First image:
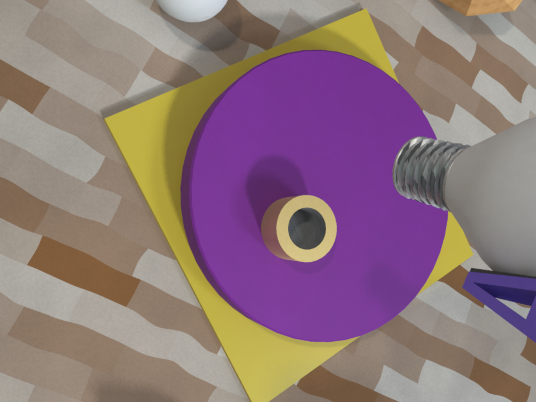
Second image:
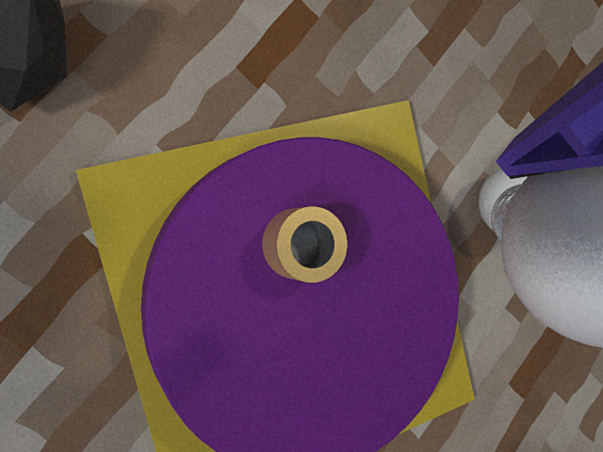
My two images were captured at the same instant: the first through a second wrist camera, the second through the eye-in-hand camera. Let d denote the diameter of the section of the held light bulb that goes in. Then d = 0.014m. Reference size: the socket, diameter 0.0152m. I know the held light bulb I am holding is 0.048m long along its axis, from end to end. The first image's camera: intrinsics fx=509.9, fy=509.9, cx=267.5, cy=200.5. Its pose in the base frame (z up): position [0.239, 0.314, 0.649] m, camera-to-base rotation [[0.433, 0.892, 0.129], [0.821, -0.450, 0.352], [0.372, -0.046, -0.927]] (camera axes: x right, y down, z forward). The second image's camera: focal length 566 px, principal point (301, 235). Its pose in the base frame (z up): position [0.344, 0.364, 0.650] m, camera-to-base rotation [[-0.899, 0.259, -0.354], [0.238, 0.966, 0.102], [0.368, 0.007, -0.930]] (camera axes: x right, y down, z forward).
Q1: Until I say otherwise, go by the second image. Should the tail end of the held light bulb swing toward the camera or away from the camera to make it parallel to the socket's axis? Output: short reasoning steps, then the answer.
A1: If it were straight, the held light bulb would be seen about 43° from end-on
It's seen about 24° from end-on
Its tail end leans 43 - 24 = 19° toward the camera, so its leading end points away from the camera
=> away

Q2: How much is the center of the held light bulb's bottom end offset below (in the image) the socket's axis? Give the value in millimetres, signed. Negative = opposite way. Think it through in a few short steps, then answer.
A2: Leading end at (522, 216), socket at (312, 244)
Gap along the axis ≈ 74.0 mm
Pushed straight in, it lands at (357, 221)
Its miss has a component of 23.4 px up in the image
Scale that way ≈ 3.1 px/mm
Offset = 23.4 / 3.1 = 7.5 mm
=> -7.5

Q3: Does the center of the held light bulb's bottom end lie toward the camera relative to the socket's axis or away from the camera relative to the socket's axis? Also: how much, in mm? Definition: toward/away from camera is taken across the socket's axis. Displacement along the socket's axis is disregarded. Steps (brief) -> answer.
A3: The second image: leading end at (522, 216), socket at (312, 244)
The first image: leading end at (412, 166), socket at (307, 228)
Let g be the gap along the axis, d the offset away from the second image's camera, and s the offset downward in the second image
s ≈ -7.6 mm
In the second image it looks 42.8 mm out along the axis: 0.39 g + 0.92 d + 0.05 s = 42.8
In the first image it looks 22.9 mm out along the axis: 0.44 g - 0.2 d + 0.87 s = 22.9
Solving: g = 74.1 mm, d = 15.5 mm
=> away, 15.5 mm

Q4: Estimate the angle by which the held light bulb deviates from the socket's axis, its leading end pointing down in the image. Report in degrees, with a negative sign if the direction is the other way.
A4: -9

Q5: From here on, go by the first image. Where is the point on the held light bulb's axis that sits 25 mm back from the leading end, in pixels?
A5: (521, 195)

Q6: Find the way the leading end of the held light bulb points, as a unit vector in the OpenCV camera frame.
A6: [-0.55, -0.26, 0.79]

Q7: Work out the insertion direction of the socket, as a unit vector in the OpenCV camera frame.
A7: [-0.37, 0.05, 0.93]

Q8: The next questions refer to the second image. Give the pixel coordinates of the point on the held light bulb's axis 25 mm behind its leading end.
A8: (586, 235)

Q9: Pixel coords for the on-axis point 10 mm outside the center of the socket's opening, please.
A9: (325, 245)

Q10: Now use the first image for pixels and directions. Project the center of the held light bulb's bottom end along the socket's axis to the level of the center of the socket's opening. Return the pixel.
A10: (279, 189)
